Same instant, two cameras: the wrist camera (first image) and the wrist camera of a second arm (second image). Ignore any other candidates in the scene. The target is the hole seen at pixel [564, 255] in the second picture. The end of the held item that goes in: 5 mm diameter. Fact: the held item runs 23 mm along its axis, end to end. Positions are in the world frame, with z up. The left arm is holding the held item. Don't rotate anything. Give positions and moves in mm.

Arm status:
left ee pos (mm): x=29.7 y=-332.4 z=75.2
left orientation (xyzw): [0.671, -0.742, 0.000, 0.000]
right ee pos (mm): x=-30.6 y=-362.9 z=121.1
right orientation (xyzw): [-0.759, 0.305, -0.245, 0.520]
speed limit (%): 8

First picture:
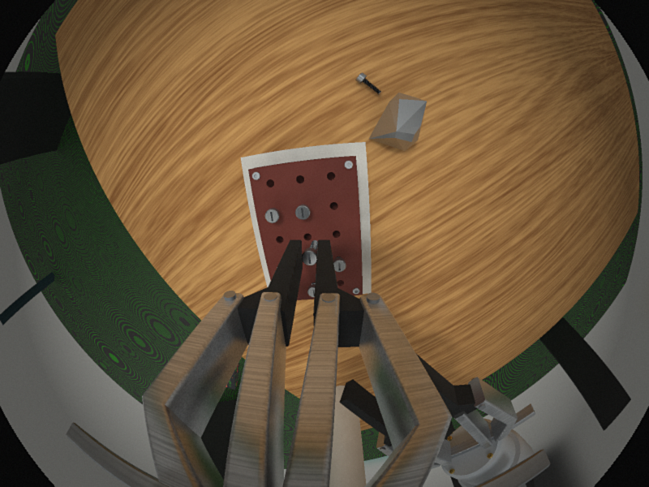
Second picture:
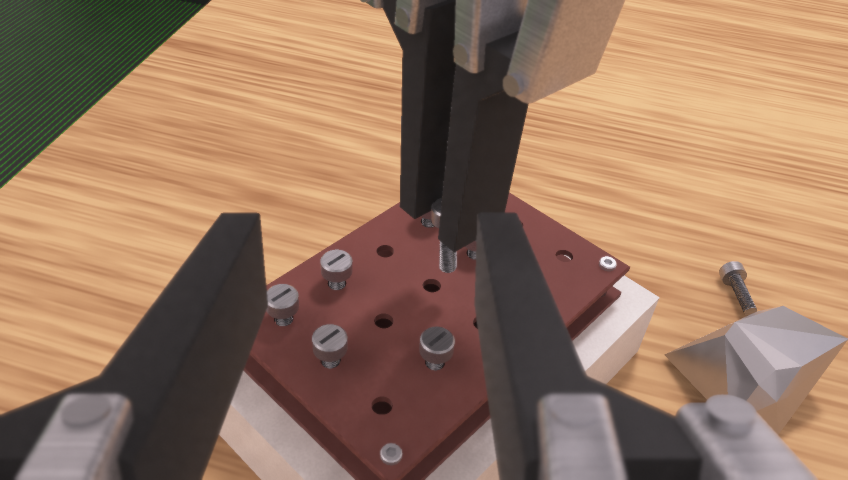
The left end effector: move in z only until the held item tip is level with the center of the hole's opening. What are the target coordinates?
x=29.7 y=-332.4 z=62.7

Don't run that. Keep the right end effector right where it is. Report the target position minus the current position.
x=0.0 y=0.0 z=0.0
